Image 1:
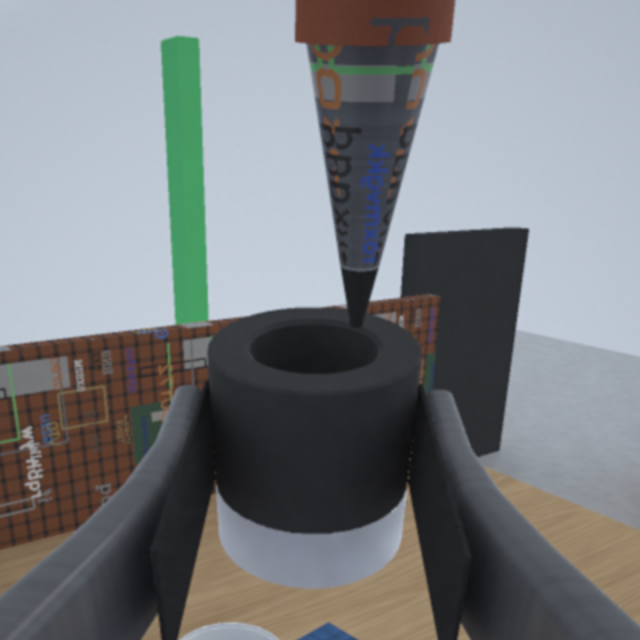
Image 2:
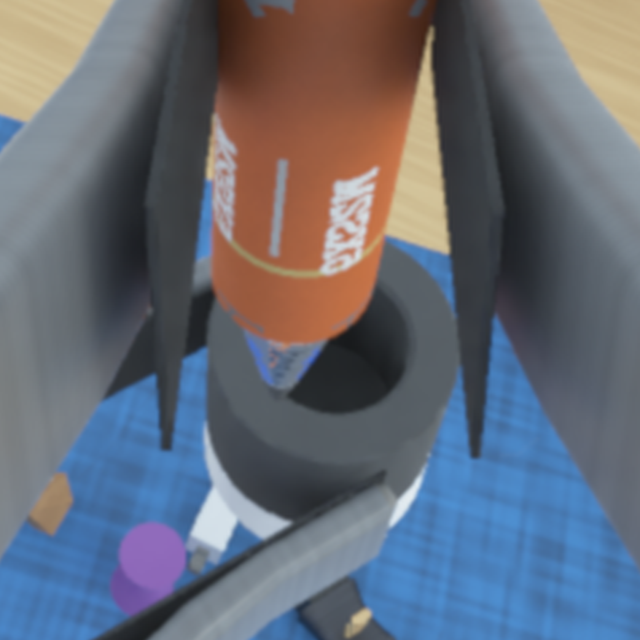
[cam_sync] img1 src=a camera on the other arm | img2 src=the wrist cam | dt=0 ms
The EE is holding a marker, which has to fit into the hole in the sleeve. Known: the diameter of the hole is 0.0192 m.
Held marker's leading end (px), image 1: [356, 325]
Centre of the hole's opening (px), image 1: [314, 344]
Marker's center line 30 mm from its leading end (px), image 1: [371, 55]
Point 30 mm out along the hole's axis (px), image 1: [319, 120]
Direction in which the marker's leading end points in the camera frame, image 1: [0.01, 0.83, 0.56]
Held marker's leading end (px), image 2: [277, 394]
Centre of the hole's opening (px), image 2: [334, 338]
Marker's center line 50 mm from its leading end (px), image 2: [305, 168]
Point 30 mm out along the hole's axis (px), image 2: [356, 218]
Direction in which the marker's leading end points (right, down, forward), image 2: [-0.04, 0.59, 0.80]
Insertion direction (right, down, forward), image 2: [-0.04, 0.59, 0.80]
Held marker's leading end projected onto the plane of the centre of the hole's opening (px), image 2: [274, 420]
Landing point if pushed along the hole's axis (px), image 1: [353, 380]
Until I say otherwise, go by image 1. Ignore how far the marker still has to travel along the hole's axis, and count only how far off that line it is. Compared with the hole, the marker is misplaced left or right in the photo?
Right
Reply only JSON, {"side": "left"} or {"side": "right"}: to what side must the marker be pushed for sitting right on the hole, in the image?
{"side": "left"}
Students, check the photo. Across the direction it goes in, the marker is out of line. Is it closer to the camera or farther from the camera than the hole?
Closer
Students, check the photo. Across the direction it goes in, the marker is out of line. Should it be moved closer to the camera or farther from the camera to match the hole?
Farther
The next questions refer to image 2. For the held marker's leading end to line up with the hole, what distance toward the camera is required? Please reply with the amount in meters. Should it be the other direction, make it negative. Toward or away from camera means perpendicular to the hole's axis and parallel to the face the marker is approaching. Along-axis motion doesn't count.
-0.012
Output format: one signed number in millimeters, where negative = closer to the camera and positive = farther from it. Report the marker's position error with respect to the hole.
-12
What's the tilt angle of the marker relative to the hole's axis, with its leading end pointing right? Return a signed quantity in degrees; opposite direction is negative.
0
